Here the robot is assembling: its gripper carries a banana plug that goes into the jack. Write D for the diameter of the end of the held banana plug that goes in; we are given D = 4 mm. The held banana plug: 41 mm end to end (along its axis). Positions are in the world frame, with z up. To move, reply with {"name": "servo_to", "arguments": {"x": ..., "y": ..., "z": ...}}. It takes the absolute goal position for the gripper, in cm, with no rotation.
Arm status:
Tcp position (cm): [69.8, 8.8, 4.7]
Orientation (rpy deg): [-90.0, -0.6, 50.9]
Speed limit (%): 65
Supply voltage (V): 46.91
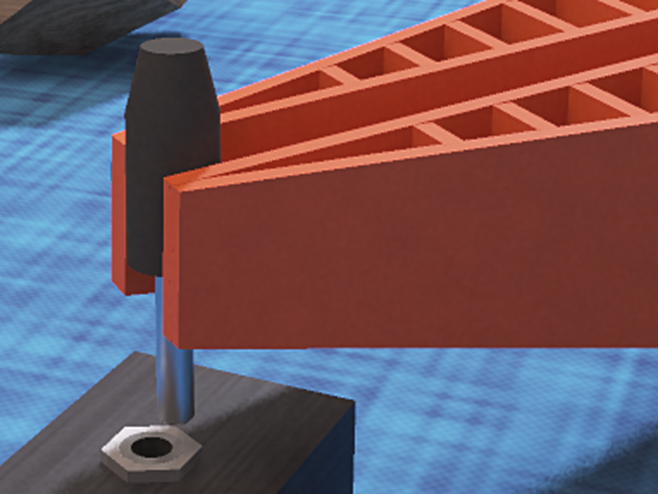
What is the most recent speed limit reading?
65%
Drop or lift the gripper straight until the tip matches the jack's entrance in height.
{"name": "servo_to", "arguments": {"x": 69.8, "y": 8.8, "z": 4.4}}
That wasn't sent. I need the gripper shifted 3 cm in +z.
{"name": "servo_to", "arguments": {"x": 69.8, "y": 8.8, "z": 7.7}}
